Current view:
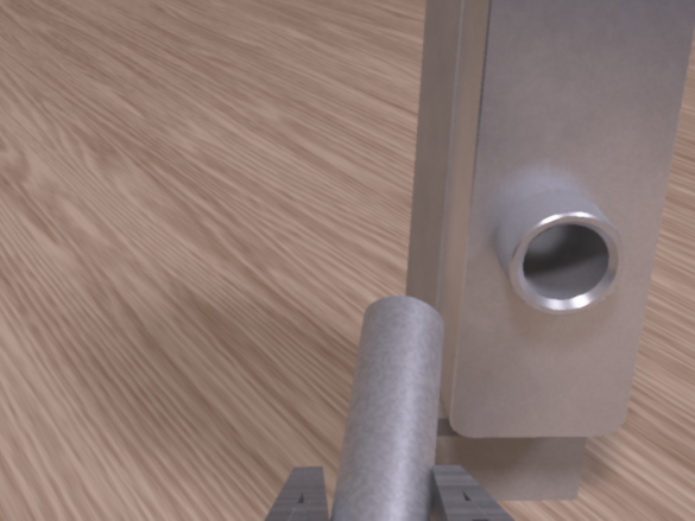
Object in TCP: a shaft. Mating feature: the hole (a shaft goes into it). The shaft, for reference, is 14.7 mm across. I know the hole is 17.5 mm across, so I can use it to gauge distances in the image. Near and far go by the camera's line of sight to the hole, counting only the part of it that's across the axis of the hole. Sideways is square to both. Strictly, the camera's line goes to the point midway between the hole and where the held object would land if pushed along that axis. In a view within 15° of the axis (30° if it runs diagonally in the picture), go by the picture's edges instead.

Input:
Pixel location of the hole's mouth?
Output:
(568, 266)
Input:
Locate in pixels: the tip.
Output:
(404, 315)
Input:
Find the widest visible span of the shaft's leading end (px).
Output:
58
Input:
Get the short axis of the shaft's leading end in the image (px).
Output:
38
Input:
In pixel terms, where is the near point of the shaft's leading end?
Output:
(392, 296)
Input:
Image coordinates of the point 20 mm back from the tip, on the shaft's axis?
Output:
(393, 408)
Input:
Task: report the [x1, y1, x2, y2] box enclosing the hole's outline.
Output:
[524, 227, 611, 303]
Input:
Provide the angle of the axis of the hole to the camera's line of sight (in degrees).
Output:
36
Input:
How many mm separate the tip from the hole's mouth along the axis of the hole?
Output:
14.0 mm
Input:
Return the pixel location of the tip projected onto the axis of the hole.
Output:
(594, 305)
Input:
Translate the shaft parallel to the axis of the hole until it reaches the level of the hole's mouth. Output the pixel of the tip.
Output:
(392, 275)
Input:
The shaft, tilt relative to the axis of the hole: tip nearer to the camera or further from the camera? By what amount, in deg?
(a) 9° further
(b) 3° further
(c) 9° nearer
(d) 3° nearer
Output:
c
